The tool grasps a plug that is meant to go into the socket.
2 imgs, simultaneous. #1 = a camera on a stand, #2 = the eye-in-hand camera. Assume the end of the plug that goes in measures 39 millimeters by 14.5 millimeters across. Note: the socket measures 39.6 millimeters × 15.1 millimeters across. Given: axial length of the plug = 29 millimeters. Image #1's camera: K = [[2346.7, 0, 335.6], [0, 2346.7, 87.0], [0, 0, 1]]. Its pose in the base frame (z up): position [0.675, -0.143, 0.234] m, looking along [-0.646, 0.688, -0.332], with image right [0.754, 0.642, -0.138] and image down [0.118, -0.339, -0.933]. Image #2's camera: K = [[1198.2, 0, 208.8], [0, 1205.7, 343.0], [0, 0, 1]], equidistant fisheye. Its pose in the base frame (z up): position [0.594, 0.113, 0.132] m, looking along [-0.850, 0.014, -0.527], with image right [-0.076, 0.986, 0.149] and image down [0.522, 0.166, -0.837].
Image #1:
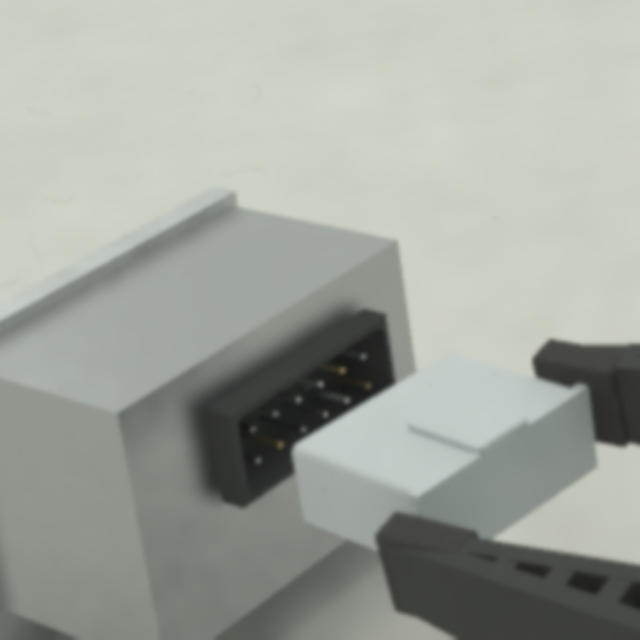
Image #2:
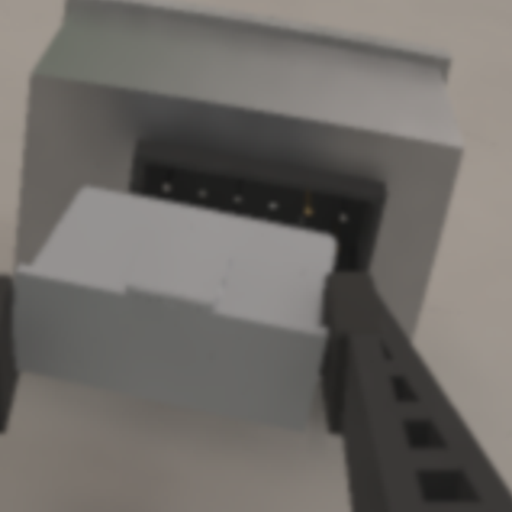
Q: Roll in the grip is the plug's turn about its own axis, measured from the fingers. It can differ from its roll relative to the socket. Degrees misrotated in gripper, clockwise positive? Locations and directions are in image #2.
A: +8°

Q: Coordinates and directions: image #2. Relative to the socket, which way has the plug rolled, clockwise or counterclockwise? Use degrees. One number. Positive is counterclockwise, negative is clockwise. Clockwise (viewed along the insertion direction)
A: 0

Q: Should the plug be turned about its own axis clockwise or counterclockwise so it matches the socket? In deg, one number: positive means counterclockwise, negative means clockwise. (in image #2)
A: 0

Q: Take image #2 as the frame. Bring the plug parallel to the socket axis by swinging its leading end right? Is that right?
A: no

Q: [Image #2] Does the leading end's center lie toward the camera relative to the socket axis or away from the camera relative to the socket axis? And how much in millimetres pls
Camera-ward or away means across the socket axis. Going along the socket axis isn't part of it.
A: toward, 3.9 mm

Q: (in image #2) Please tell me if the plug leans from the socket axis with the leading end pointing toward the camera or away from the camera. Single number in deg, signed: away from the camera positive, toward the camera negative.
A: 0

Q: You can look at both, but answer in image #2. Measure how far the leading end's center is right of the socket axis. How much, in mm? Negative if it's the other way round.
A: -7.3

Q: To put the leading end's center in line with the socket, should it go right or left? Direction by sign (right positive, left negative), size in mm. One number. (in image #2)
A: +7.3

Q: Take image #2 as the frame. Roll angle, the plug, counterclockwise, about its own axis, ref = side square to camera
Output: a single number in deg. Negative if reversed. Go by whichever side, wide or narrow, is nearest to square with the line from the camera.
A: +11
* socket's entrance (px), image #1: (318, 409)
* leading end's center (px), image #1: (380, 434)
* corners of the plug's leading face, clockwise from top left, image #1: (290, 446), (453, 348), (464, 423), (303, 524)
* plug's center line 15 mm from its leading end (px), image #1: (445, 457)
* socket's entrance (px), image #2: (252, 222)
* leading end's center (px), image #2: (201, 253)
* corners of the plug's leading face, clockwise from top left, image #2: (80, 184), (337, 236), (319, 321), (72, 269)
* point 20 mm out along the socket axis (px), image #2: (246, 279)
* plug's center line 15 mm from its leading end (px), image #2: (182, 300)
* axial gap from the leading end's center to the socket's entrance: 21.0 mm
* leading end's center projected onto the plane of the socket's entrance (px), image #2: (211, 195)
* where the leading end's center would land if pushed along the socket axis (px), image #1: (287, 408)

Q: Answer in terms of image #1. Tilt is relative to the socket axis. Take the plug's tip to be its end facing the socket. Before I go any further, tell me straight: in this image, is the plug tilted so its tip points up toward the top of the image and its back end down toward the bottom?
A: Yes
